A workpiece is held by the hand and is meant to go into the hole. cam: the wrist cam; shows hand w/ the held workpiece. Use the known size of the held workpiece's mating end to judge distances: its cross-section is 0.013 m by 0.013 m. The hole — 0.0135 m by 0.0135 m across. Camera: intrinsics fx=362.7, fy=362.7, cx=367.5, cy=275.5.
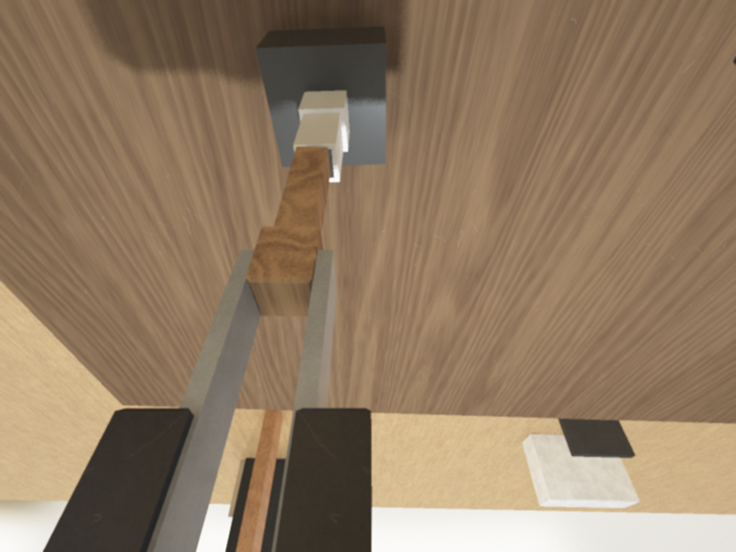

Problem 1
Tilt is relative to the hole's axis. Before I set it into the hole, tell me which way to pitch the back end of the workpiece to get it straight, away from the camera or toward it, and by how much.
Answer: Toward the camera by 3°
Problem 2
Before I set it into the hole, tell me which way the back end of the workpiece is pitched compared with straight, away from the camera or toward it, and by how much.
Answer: Away from the camera by 3°
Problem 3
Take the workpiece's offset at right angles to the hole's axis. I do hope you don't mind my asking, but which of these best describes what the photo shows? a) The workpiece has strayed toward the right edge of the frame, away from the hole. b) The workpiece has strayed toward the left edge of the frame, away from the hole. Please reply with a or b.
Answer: b
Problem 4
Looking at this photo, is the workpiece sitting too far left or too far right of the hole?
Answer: It's sitting too far left.
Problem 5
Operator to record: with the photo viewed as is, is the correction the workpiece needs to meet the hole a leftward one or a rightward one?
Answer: Rightward
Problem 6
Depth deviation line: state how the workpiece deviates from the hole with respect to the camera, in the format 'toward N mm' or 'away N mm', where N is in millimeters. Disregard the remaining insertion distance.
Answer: toward 3.1 mm
